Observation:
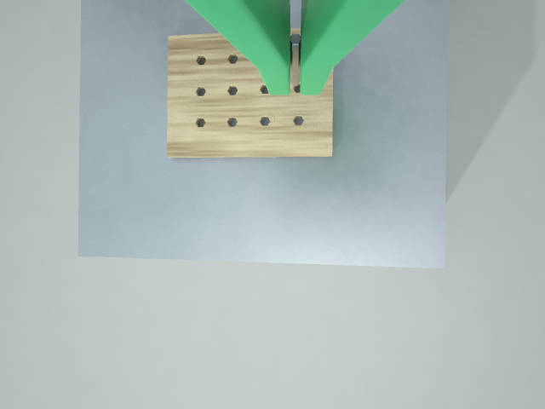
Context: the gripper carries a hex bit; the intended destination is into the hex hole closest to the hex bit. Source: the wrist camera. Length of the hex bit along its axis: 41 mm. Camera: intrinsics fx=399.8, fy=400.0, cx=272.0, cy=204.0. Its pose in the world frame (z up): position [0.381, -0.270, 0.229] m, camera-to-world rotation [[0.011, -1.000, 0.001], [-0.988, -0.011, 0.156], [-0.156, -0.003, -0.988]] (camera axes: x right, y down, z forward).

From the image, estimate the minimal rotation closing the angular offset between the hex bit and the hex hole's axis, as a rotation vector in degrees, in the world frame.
[-6, 0, 0]

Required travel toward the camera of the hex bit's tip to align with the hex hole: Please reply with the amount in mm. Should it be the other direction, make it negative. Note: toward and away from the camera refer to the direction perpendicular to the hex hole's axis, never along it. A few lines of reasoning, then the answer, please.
Tip at (295, 81), hex hole at (298, 87)
Gap along the axis ≈ 9.1 mm
Pushed straight in, it lands at (297, 88)
Its miss has a component of 0.3 px toward the camera
Scale that way ≈ 2.37 px/mm
Offset = 0.3 / 2.37 = 0.1 mm
=> -0.1

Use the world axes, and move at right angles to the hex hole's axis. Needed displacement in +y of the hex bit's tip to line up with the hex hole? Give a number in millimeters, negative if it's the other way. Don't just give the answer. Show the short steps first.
Move right ≈ 0.7 mm, along [0.31, -0.95, 0.00]
Move away from the camera ≈ 0.1 mm, along [0.95, 0.31, 0.00]
y: 0.7 × -0.95 + 0.1 × 0.31 = -0.6 mm
=> -0.6

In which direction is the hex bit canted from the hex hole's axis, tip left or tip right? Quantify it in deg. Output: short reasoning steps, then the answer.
Tip at (295, 81)
30 mm back along its center line: (295, 52)
If it were straight, that would be at (285, 53)
The difference has a component of 9.3 px right
At about 3.17 px/mm, that's 9.3 / 3.17 = 2.9 mm
Its top leans asin(2.9 / 30) = 6° that way, so its tip points left
=> Left, 6 degrees

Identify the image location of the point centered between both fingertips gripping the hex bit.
(295, 61)
